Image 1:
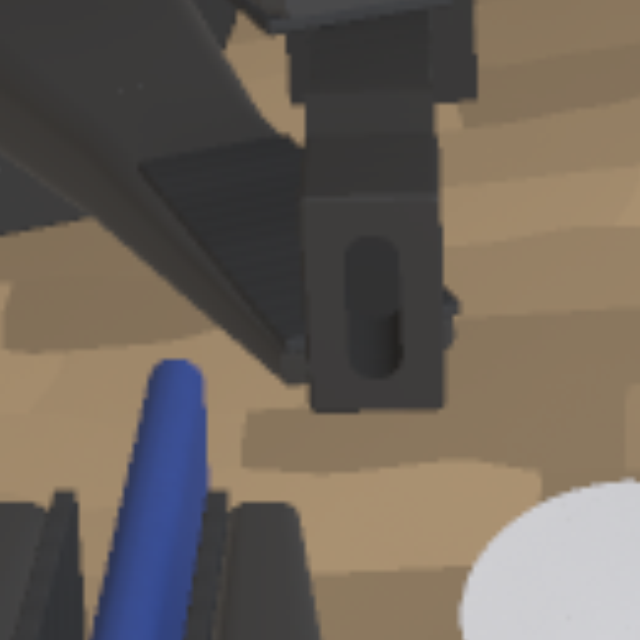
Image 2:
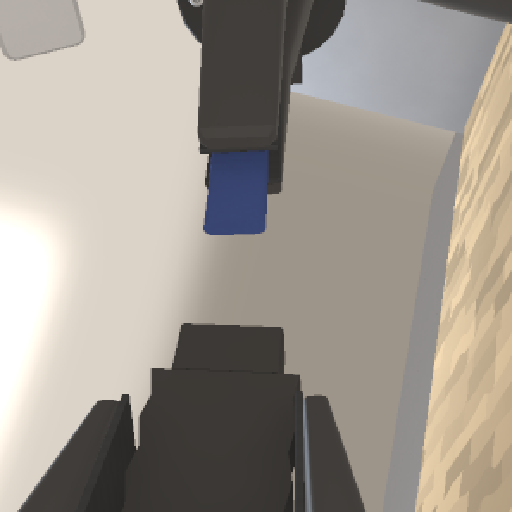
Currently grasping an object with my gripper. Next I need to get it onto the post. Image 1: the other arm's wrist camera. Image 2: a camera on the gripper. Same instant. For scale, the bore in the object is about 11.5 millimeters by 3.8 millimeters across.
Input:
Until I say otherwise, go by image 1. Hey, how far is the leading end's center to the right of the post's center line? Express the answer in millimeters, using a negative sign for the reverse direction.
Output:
12
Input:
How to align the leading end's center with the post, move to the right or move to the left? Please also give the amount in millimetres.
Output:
left, 12 mm
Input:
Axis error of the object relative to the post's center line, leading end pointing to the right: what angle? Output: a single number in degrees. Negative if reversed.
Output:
0
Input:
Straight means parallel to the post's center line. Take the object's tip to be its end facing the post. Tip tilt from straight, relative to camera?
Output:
4° away from the camera.
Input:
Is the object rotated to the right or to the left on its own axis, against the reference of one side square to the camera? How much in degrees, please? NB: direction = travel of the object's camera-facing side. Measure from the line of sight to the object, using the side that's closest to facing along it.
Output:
left, 3°
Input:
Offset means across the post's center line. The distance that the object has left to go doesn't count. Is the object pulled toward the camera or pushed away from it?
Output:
pulled
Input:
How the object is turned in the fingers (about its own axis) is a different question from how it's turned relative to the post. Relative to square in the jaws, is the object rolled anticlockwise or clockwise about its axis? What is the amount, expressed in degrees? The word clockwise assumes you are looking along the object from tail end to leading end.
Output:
0°
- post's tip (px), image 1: [179, 437]
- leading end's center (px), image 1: [373, 308]
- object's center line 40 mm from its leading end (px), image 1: [379, 64]
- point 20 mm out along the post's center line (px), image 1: [206, 291]
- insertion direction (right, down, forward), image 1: [0.02, 0.39, -0.92]
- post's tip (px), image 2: [234, 227]
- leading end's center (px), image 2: [234, 342]
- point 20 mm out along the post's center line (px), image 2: [228, 314]
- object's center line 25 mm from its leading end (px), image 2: [213, 476]
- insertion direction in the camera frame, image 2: [-0.01, -0.70, 0.71]
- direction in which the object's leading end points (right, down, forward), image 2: [0.06, -0.70, 0.71]
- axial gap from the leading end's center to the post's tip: 16 mm
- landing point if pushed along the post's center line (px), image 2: [238, 273]
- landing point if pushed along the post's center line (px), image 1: [370, 429]
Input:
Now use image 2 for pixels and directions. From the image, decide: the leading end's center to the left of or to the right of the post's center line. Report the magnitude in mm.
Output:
right, 1 mm
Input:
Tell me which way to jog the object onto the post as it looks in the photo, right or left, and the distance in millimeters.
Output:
Left, 1 millimeter
